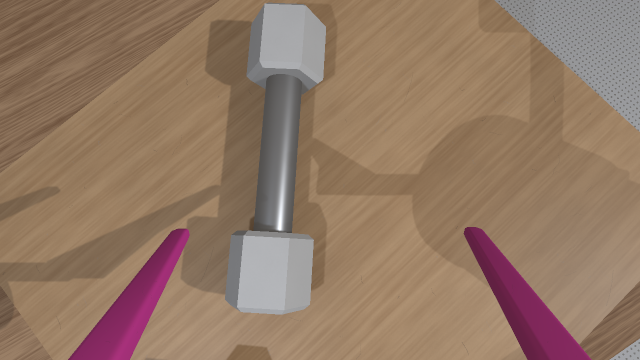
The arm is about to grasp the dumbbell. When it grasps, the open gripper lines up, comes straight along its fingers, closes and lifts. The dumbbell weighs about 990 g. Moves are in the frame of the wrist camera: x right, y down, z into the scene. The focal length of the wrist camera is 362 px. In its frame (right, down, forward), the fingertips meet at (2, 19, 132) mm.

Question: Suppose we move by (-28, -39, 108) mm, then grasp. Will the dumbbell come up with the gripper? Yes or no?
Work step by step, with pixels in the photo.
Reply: Open fingertips: (205, 150) and (356, 148)
Their height above the table: 18 mm
Way in: clear.
The fingers overlap it by 23 mm from their tips.
Width at the pads: 23 mm
Once gripped, the pads press on it about 5° from head-on.
Weight: about 990 g
Center of mass: (278, 154)
The pads can hold that.
Answer: Yes

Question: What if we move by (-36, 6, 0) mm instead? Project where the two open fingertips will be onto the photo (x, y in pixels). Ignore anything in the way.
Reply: (90, 247) and (364, 246)

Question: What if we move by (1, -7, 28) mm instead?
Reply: (213, 208) and (440, 206)
